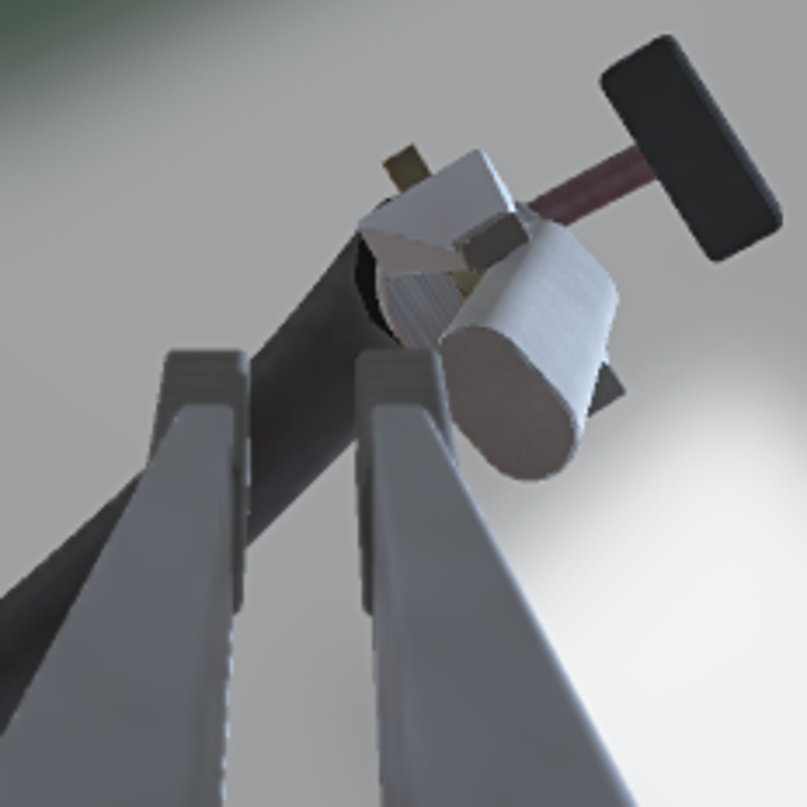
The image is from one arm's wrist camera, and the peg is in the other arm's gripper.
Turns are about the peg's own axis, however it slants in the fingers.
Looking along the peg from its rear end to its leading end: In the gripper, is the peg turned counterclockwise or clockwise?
clockwise
